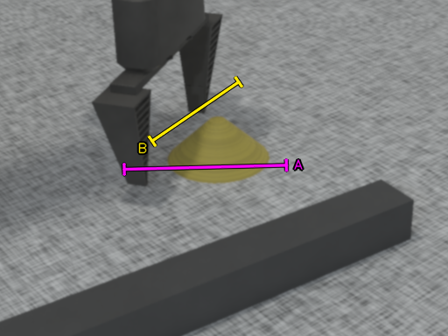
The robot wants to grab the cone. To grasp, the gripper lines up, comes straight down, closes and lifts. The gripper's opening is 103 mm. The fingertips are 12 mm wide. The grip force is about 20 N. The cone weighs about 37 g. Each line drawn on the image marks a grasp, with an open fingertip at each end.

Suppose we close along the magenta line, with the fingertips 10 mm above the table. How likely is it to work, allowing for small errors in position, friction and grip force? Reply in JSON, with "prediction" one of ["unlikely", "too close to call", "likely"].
{"prediction": "unlikely"}
